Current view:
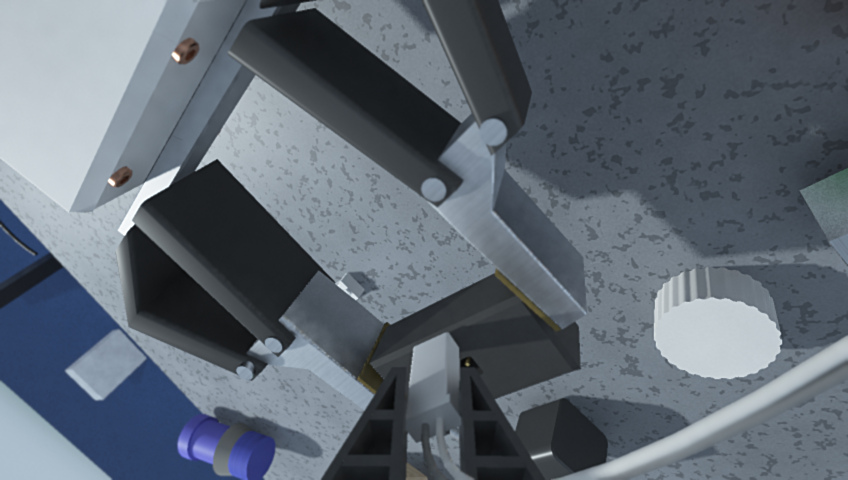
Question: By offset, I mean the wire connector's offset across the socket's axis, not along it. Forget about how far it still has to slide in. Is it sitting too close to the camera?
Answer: Yes
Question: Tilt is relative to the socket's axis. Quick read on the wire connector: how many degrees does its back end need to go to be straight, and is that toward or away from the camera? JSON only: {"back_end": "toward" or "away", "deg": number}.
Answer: {"back_end": "away", "deg": 6.1}
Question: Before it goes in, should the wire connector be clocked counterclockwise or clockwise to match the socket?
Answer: counterclockwise
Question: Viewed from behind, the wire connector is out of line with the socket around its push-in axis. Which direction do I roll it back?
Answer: Counterclockwise
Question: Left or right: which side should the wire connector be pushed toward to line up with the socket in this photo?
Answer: right
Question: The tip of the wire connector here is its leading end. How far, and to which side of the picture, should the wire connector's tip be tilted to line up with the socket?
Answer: 9.6° to the right
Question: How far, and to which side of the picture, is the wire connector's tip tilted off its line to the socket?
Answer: 9.6° to the left
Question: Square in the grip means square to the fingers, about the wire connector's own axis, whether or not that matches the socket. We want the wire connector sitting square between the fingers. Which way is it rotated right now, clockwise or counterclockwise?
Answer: Right now it's rotated counterclockwise, by 30.3°.
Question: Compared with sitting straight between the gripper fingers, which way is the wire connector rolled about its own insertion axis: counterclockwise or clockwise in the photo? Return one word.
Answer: counterclockwise
